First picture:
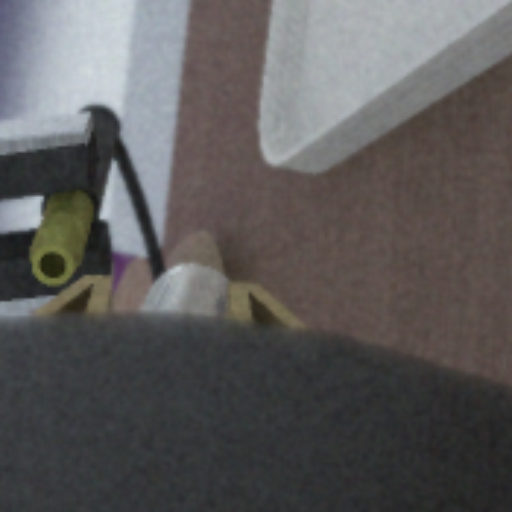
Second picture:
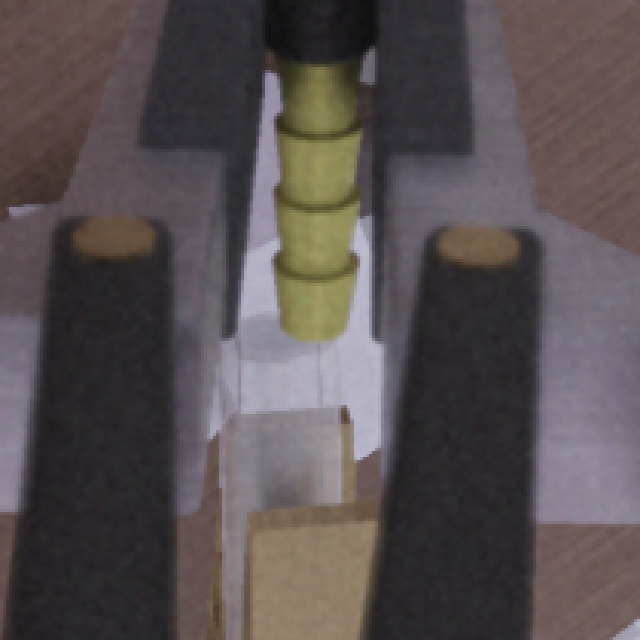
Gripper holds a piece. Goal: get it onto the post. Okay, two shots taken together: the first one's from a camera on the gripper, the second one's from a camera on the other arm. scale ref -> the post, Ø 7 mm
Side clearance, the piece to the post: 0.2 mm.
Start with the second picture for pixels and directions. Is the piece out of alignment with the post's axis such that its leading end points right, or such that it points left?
left

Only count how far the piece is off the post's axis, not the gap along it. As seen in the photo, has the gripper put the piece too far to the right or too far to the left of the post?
It has put it too far to the left.

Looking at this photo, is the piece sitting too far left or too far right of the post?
It's sitting too far left.

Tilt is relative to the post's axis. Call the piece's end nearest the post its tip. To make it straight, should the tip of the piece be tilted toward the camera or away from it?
The tip should be tilted 7.6° toward the camera.

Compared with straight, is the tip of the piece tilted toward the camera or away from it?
The tip is tilted 7.6° away from the camera.

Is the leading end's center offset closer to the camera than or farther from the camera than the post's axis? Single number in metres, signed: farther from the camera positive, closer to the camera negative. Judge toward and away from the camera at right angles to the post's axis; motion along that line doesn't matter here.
0.018

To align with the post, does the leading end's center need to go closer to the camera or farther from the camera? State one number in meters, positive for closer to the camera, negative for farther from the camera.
0.018
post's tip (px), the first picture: (52, 265)
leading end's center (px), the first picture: (193, 306)
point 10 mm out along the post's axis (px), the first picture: (44, 292)
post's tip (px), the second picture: (314, 325)
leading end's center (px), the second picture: (278, 334)
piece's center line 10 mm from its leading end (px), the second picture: (280, 438)
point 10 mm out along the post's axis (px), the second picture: (312, 432)
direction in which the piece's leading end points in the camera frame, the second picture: [-0.01, -0.98, -0.20]
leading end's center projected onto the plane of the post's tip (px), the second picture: (279, 221)
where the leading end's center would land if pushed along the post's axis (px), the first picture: (193, 275)

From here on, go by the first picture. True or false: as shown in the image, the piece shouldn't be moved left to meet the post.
False

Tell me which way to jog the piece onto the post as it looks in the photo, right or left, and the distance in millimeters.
Left, 18 millimeters
